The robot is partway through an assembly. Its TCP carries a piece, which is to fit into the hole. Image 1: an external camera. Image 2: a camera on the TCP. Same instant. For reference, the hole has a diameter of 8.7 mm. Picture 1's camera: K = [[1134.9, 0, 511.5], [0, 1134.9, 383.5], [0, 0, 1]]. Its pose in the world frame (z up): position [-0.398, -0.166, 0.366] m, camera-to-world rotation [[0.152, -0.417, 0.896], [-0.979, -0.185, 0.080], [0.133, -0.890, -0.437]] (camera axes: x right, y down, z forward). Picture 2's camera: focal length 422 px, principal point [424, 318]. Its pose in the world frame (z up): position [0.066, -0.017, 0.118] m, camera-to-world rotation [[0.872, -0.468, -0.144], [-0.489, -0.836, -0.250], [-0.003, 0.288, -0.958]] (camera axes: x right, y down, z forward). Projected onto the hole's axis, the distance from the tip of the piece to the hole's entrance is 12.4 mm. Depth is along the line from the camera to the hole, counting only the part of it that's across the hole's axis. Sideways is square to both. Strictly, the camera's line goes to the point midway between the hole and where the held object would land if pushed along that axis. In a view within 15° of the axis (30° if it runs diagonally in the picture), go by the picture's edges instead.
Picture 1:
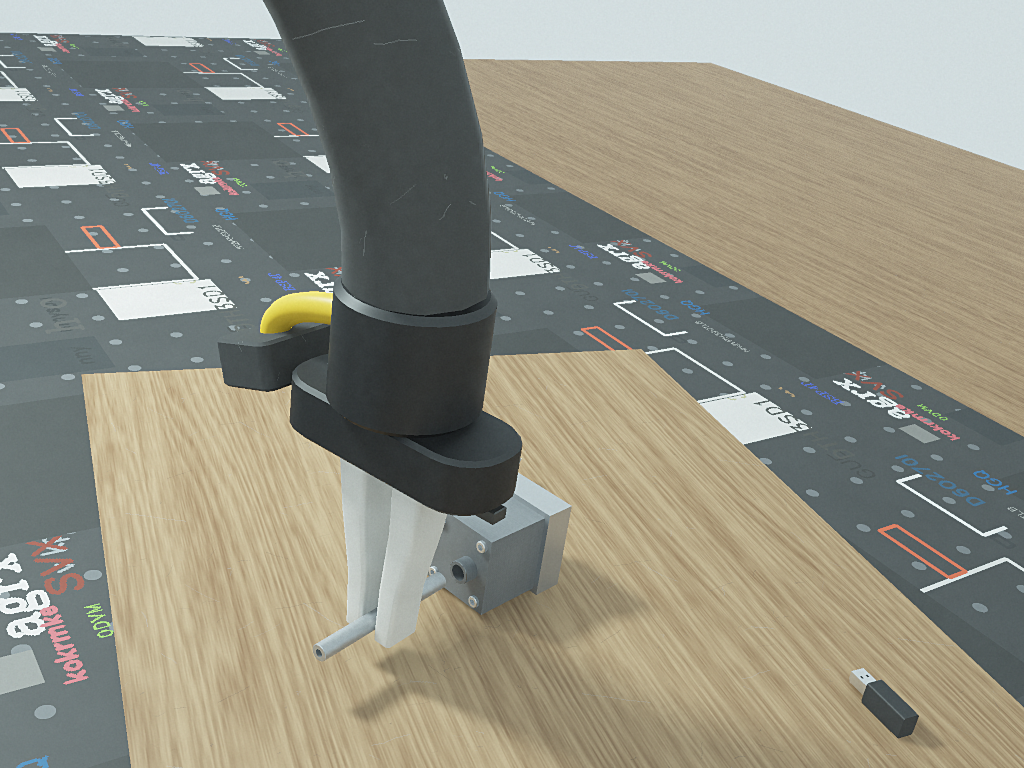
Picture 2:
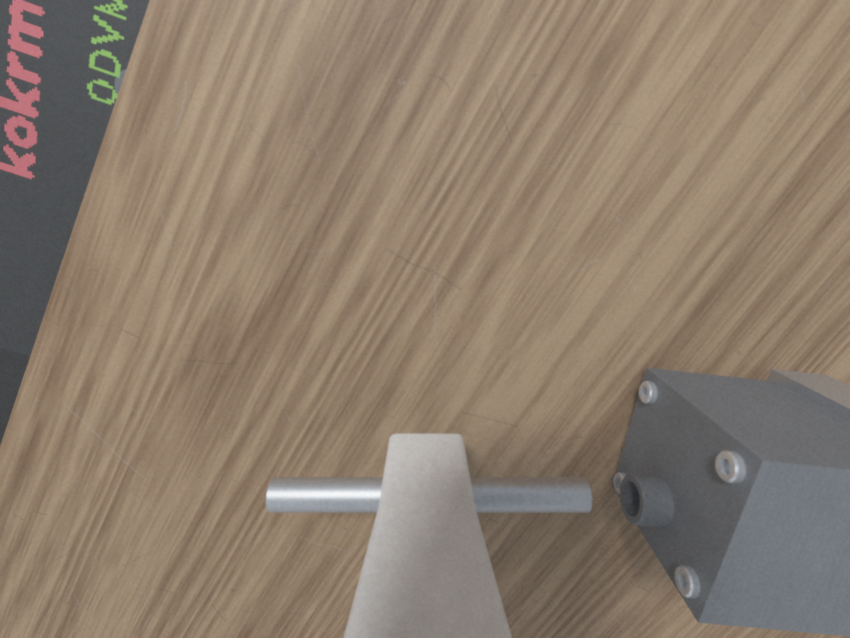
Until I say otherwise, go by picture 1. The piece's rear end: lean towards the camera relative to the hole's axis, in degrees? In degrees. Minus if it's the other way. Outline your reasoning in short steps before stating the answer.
If it were straight, the piece would be seen about 54° from end-on
It's seen about 50° from end-on
Its rear end leans 54 - 50 = 4° towards the camera, so its tip points away from the camera
Answer: 4

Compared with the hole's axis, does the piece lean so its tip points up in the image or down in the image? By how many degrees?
5° up
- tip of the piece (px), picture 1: [439, 580]
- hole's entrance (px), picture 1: [457, 572]
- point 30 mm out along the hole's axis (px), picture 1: [413, 593]
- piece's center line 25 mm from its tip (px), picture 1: [405, 600]
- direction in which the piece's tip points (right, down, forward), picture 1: [0.61, -0.27, 0.74]
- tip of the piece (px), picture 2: [585, 494]
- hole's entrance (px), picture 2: [630, 498]
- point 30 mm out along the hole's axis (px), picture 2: [518, 487]
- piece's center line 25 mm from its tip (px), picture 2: [489, 494]
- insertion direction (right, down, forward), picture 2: [0.99, 0.11, 0.03]
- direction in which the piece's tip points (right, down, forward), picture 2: [1.00, 0.00, 0.00]
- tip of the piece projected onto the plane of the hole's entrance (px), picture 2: [632, 499]
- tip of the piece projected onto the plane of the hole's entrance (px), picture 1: [457, 571]
